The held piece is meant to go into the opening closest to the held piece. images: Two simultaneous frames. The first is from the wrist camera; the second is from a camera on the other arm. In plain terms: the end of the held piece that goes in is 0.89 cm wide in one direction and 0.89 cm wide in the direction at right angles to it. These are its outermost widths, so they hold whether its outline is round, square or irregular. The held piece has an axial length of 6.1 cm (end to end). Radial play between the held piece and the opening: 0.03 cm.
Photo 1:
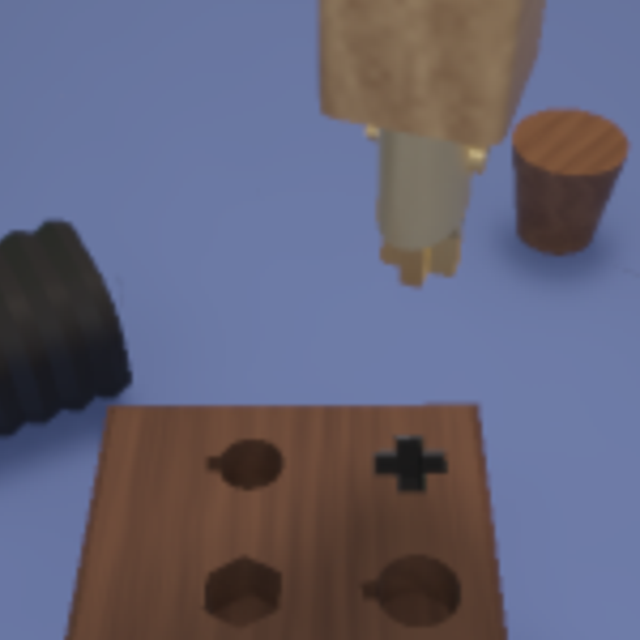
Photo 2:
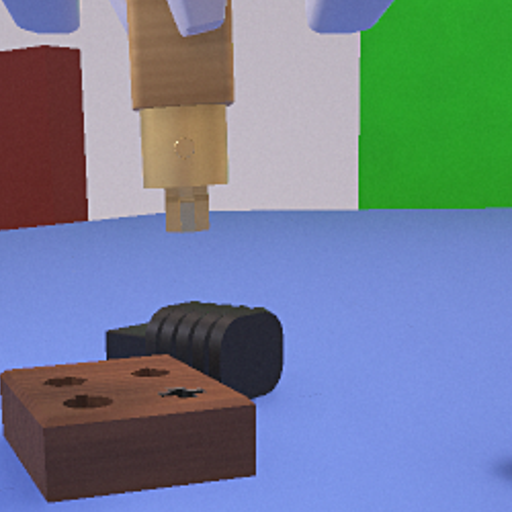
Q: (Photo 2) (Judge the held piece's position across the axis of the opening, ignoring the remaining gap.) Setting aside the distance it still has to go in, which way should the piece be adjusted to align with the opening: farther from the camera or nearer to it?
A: Nearer
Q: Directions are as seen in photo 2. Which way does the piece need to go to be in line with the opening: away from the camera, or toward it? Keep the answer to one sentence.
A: It needs to go toward the camera.
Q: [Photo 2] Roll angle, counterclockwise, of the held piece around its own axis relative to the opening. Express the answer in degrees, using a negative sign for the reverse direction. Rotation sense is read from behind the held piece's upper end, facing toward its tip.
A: -19
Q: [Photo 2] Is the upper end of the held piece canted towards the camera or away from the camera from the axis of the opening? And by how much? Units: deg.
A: 0 degrees
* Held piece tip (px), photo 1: [420, 263]
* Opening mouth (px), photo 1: [410, 462]
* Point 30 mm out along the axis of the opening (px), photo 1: [421, 302]
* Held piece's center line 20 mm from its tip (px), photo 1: [429, 118]
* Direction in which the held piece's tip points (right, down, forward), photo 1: [0.00, 0.67, 0.74]
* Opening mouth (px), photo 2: [181, 392]
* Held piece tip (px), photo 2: [187, 231]
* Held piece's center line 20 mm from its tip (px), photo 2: [183, 131]
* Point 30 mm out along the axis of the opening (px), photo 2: [178, 252]
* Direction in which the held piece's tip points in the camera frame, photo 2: [0.06, 0.97, 0.22]
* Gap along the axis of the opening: 3.41 cm
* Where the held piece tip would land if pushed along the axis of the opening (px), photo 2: [191, 391]
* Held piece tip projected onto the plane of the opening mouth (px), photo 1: [407, 449]
